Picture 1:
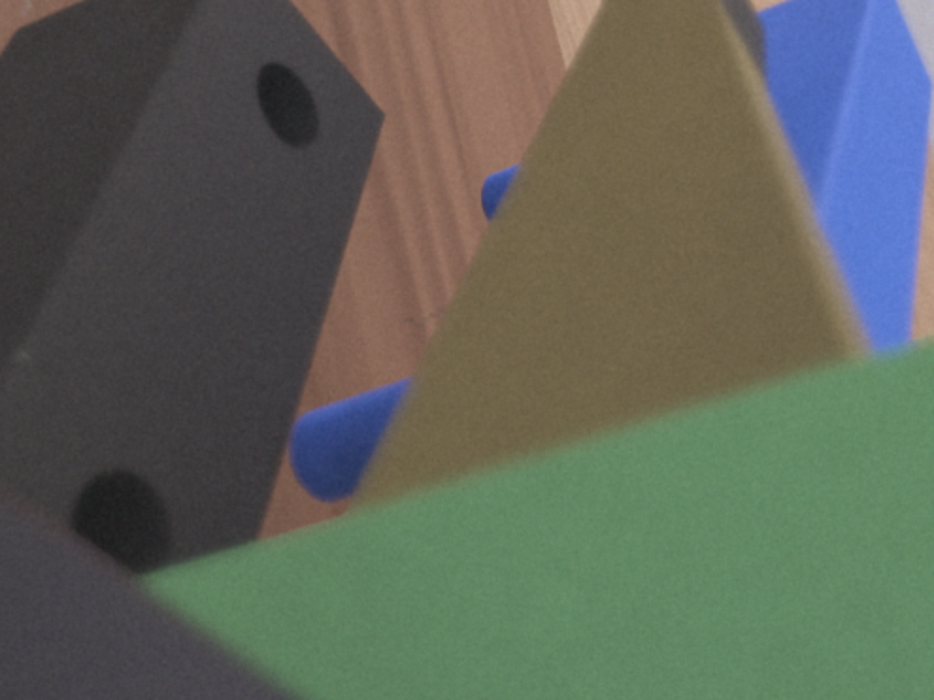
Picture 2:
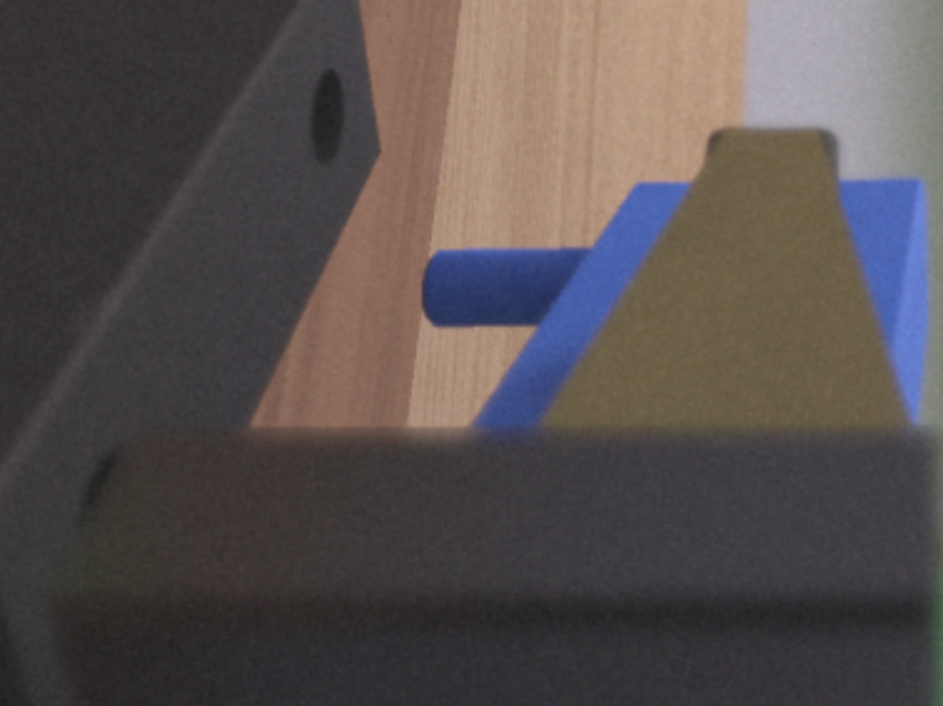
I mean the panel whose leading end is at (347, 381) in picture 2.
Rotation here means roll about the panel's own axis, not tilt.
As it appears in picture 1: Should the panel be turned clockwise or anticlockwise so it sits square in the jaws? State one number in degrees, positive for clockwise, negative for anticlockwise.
-19

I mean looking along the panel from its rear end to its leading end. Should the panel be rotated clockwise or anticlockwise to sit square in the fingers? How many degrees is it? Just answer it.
19° anticlockwise

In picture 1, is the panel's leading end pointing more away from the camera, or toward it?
Away
